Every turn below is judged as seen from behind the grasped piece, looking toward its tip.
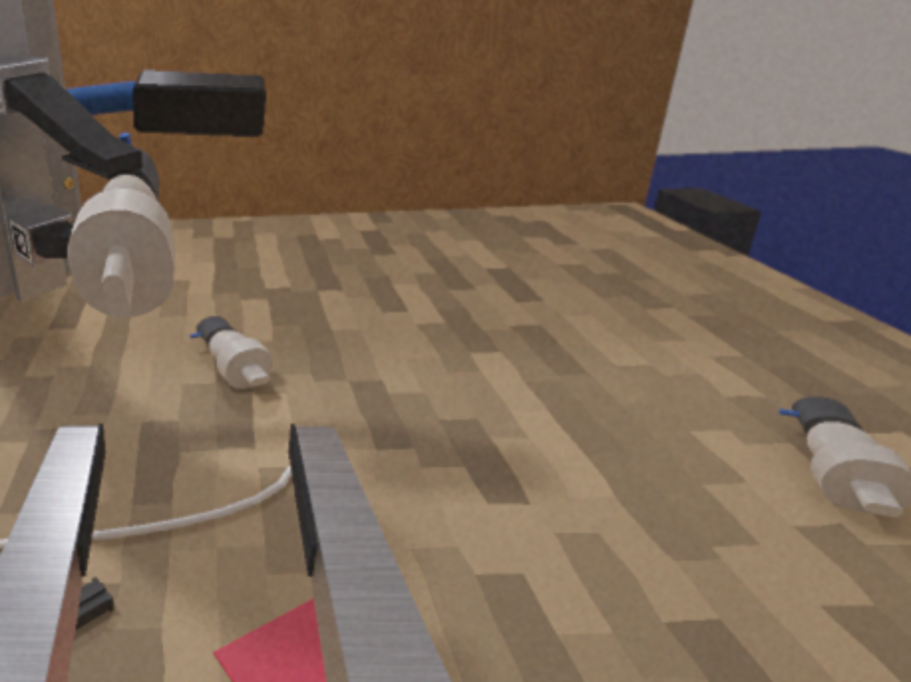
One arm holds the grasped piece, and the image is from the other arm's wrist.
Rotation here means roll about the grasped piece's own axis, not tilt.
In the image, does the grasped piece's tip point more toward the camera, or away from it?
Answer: Toward
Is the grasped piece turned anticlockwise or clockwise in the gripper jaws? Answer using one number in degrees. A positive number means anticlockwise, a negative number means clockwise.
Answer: -6
